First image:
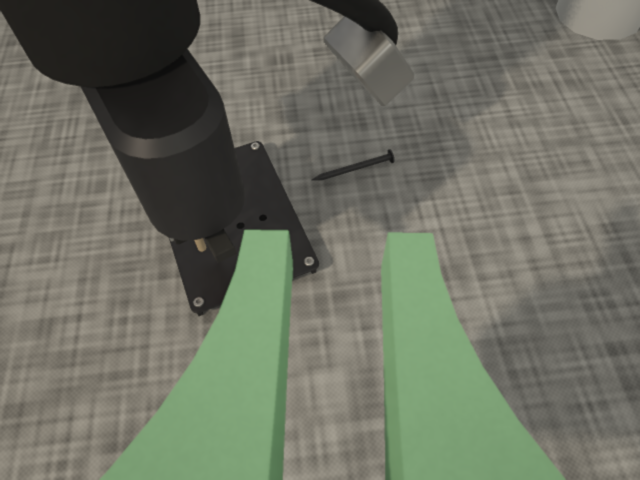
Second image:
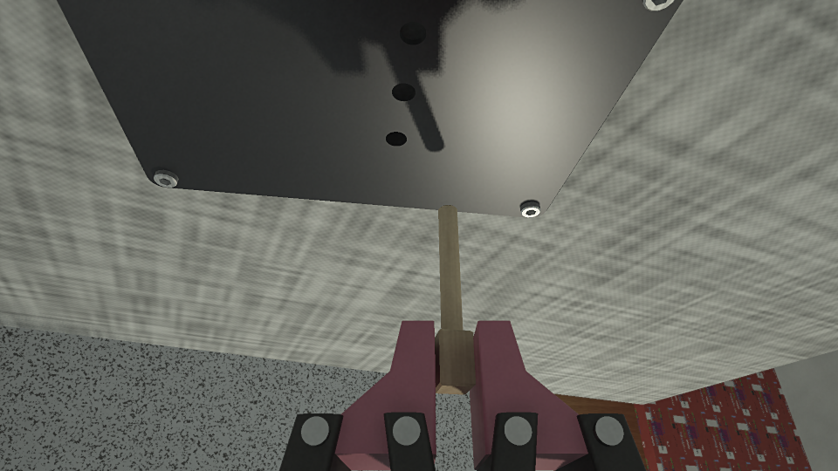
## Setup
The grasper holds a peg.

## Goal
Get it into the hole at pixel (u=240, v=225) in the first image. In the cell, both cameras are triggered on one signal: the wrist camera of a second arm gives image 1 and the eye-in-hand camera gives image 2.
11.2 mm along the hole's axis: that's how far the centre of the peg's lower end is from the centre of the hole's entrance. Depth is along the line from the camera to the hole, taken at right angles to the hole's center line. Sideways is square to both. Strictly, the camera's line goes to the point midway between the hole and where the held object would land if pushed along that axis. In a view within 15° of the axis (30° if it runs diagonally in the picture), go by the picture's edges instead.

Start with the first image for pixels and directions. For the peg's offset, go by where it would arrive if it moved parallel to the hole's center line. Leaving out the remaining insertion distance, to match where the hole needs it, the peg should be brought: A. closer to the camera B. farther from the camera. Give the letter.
B
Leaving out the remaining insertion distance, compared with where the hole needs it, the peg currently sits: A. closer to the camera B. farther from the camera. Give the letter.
A
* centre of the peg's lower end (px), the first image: (202, 248)
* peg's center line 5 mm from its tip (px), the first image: (200, 243)
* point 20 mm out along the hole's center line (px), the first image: (235, 206)
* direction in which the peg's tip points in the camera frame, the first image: [0.03, 0.54, 0.84]
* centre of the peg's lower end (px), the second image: (447, 209)
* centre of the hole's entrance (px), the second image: (403, 92)
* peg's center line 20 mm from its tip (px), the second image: (450, 282)
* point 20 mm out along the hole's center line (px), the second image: (402, 166)
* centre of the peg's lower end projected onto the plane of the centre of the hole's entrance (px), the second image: (446, 173)
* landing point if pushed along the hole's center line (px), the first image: (206, 258)
